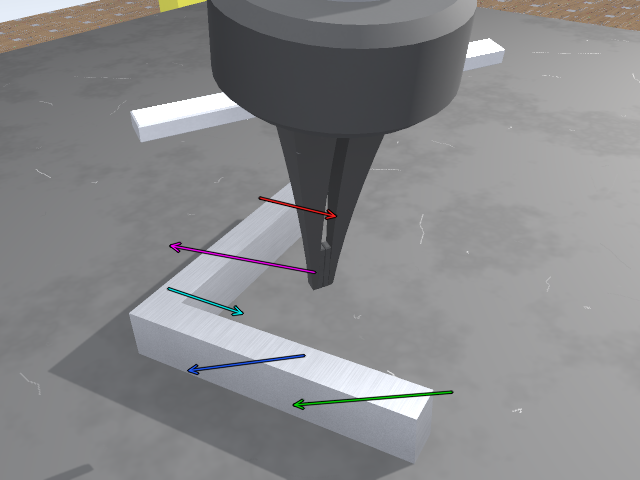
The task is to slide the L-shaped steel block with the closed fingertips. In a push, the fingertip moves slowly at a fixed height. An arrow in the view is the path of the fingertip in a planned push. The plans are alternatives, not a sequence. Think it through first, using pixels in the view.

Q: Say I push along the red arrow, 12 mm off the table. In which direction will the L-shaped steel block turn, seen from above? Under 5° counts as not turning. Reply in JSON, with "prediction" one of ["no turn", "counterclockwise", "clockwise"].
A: Center of mass: (257, 306)
Path: (260, 198) to (335, 216)
Looking along the push, its line passes 108 mm left of the center of mass.
Pushing on the left turns it clockwise.
Answer: {"prediction": "clockwise"}

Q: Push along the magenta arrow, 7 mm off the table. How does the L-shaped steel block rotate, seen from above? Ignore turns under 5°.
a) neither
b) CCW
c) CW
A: Center of mass: (257, 306)
Path: (314, 272) to (171, 245)
Looking along the push, its line passes 48 mm right of the center of mass.
Pushing on the right turns it counterclockwise.
Answer: b
